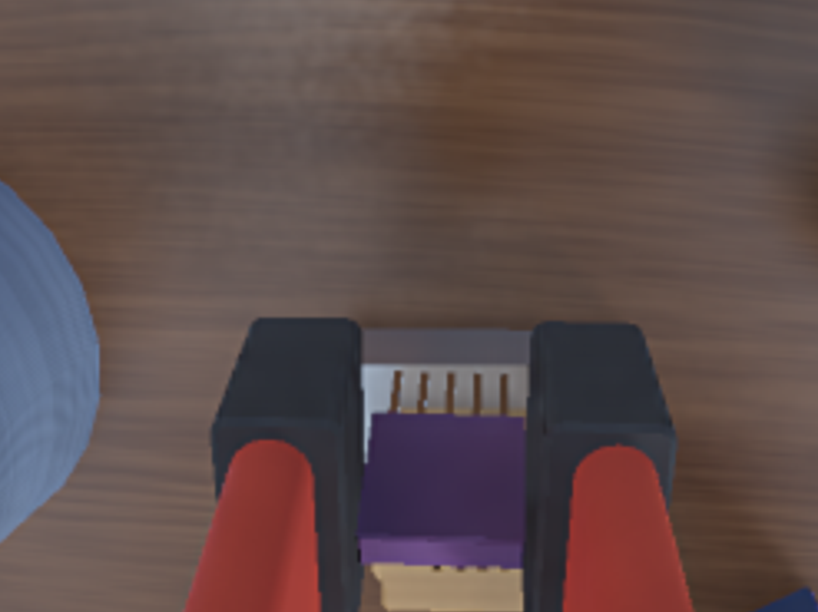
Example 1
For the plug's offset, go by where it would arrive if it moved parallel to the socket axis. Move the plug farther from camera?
Yes
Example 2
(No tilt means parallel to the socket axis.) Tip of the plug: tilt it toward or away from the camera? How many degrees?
Away, 14°
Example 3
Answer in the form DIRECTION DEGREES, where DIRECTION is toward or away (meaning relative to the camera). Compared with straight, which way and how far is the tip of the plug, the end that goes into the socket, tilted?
toward 14
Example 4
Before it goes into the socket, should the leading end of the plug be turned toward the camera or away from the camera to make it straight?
away
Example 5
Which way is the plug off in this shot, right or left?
It's off to the left.
